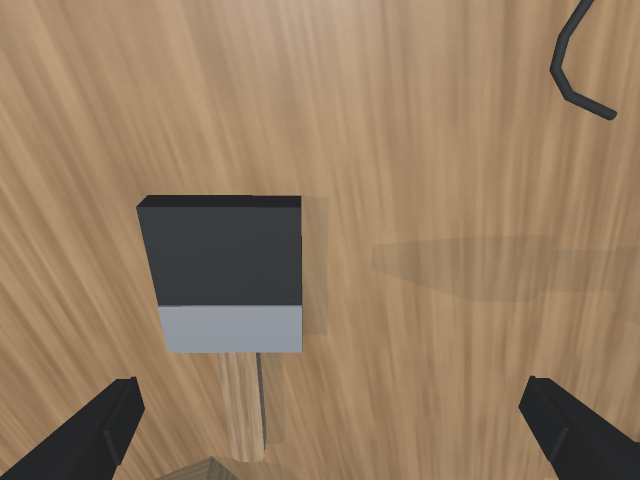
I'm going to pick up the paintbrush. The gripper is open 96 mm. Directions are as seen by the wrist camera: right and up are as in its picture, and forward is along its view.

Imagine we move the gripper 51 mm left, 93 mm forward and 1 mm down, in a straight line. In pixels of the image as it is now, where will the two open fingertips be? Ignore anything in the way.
(124, 320) and (321, 320)

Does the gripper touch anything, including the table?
Yes
